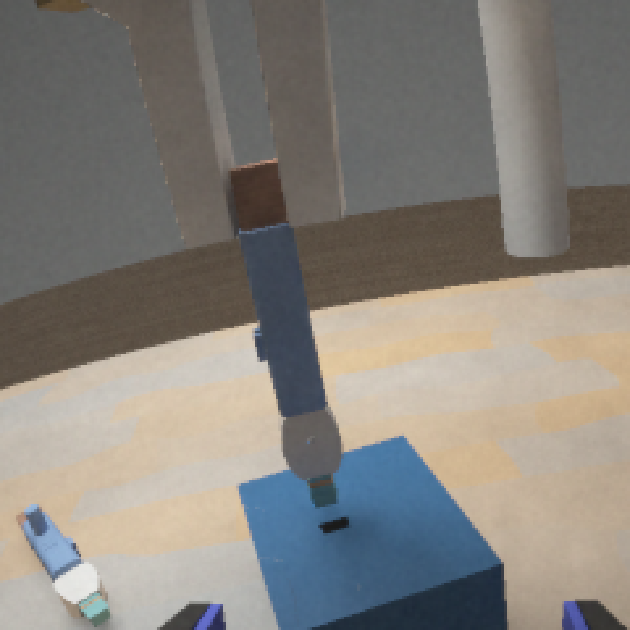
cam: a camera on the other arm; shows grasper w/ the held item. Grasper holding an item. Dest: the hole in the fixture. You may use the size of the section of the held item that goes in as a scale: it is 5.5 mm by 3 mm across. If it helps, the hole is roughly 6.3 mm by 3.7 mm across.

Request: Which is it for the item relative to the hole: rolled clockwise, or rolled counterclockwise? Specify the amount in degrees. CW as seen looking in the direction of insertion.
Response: Unclear from this view: somewhere between 38° clockwise and 1° counterclockwise. A closer look or another angle would help.
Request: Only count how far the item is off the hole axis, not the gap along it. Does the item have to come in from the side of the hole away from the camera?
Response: Yes
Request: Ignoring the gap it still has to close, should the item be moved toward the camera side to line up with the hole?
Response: Yes
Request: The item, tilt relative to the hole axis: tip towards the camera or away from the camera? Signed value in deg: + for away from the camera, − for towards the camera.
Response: 0
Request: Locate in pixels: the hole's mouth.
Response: (335, 525)
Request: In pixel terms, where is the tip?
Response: (325, 502)
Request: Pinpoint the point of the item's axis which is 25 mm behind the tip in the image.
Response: (299, 388)
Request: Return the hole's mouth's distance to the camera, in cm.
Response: 14.1 cm
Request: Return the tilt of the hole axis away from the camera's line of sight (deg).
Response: 56
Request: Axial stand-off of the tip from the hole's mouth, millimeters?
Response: 2.9 mm
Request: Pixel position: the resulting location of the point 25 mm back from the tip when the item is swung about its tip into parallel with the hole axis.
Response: (299, 388)
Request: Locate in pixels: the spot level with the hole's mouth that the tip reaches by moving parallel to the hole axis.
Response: (328, 513)
